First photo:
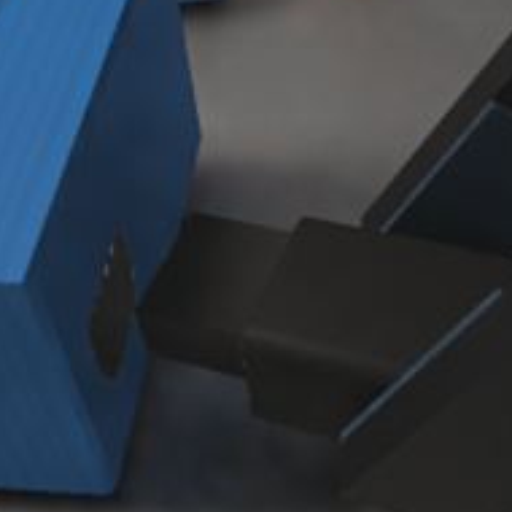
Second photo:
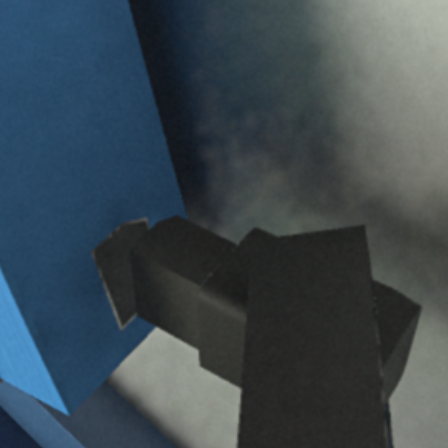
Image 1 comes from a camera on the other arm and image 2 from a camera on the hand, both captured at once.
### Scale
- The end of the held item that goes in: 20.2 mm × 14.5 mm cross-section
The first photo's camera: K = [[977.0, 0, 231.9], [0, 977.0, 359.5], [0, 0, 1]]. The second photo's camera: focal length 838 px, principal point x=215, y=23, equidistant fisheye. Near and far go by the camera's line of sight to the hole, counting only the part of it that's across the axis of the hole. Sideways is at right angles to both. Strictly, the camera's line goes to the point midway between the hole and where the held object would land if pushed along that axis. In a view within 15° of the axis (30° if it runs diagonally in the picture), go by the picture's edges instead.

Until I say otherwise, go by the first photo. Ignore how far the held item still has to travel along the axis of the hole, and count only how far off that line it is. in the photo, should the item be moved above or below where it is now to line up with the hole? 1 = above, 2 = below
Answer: 2
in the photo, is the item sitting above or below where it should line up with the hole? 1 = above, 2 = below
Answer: 1
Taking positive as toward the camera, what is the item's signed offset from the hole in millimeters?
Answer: -3.2 mm
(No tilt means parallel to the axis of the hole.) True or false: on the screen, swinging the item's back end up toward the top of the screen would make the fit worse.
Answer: False
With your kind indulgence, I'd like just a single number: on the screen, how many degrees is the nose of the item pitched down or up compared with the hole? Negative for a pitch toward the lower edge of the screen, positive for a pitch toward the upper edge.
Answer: +11°
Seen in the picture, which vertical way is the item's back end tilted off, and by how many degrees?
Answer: Down, 11°
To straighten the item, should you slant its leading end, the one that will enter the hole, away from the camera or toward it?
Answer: toward
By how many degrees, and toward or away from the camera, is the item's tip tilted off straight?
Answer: 9 degrees, away from the camera.
